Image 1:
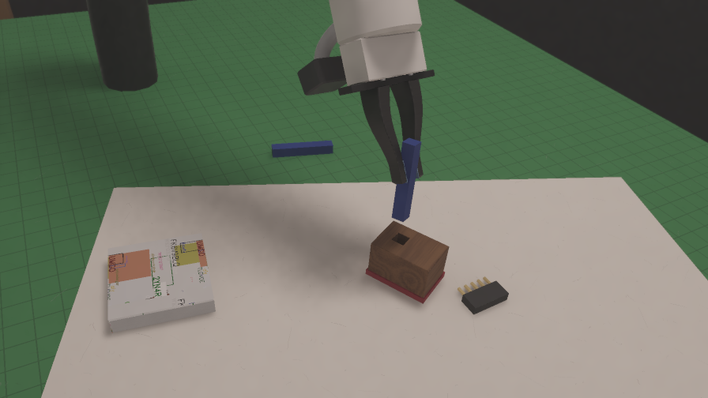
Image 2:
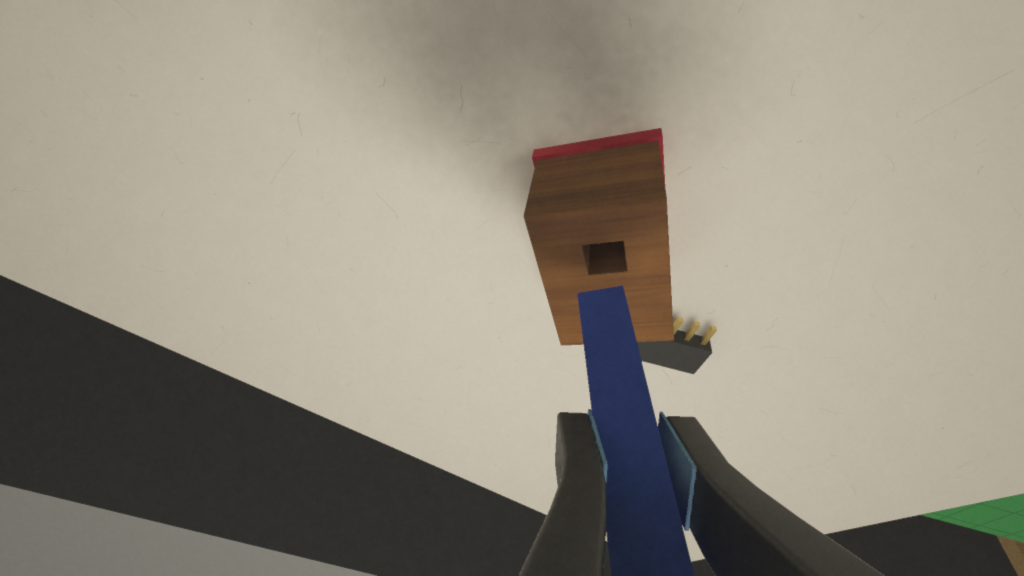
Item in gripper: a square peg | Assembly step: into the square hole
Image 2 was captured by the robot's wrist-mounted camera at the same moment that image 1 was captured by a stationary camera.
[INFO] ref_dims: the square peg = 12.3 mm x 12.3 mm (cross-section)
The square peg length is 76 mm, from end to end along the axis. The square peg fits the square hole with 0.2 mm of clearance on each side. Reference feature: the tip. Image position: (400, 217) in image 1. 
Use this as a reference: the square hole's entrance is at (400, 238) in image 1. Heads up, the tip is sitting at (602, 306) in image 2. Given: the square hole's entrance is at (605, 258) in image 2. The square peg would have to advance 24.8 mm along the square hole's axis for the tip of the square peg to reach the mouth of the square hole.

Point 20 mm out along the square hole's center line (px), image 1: (403, 222)
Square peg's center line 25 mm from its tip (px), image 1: (404, 193)
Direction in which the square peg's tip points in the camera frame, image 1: [-0.09, 0.87, 0.49]
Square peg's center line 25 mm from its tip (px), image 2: (615, 375)
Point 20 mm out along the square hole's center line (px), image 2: (604, 303)
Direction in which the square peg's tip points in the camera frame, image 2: [0.03, -0.62, 0.78]
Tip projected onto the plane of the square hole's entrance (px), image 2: (604, 249)
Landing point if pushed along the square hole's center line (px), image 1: (397, 237)

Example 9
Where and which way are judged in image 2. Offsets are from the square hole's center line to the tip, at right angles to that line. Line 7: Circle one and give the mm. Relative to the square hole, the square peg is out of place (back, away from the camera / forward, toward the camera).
Forward, toward the camera, 3.8 mm

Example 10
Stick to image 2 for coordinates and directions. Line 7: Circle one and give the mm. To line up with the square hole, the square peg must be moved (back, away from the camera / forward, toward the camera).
Back, away from the camera, 3.8 mm

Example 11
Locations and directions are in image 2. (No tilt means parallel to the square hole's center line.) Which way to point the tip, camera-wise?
Toward the camera.

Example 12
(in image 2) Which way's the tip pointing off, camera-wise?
Away from the camera.

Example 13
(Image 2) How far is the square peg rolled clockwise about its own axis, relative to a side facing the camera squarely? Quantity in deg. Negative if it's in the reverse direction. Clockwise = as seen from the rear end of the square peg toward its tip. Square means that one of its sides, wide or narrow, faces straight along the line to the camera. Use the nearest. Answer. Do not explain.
+1

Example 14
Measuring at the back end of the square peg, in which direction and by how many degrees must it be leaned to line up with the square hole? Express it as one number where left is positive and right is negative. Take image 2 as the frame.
+8°

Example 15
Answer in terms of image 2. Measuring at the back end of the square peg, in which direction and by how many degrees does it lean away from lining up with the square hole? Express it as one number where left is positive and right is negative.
-8°

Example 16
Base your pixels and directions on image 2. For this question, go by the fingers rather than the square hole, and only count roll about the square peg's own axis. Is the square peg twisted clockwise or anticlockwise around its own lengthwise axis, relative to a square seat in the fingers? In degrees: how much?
Anticlockwise, 15°
